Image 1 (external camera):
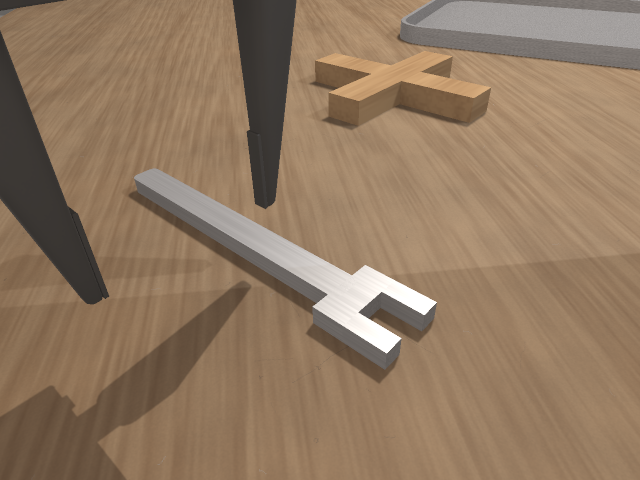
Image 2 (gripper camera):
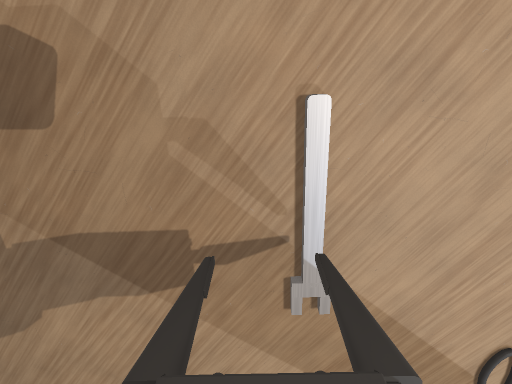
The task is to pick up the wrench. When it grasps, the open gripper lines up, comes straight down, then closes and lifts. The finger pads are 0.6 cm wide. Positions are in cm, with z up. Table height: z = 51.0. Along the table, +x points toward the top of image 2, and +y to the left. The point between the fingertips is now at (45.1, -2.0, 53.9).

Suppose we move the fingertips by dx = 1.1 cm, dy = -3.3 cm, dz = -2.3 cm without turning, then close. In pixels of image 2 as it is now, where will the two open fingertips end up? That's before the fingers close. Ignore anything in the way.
(264, 228) and (356, 225)

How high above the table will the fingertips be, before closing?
0.6 cm

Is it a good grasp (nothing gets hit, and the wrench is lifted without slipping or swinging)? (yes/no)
yes
